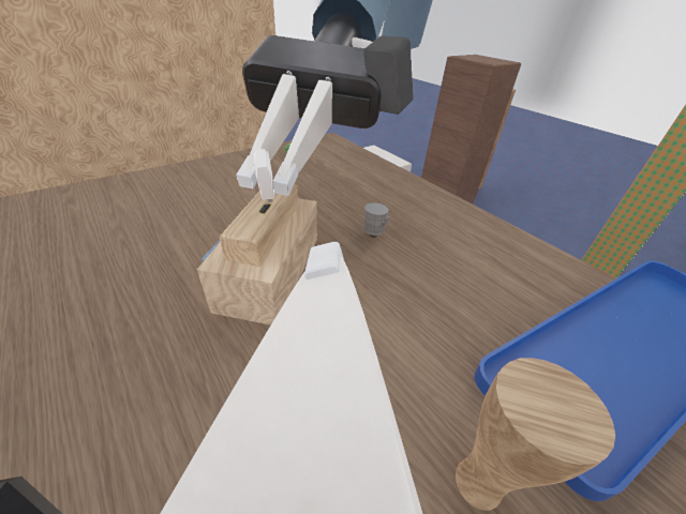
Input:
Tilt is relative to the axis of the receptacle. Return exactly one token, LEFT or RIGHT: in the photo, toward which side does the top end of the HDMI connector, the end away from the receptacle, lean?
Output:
LEFT

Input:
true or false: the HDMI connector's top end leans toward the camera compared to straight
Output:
true

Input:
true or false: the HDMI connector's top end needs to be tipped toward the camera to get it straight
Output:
false

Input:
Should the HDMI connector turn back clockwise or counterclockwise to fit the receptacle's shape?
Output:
clockwise

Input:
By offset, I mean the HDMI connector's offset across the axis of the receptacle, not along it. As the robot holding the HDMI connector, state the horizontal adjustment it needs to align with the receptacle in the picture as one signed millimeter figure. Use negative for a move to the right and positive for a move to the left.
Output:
+4.2 mm
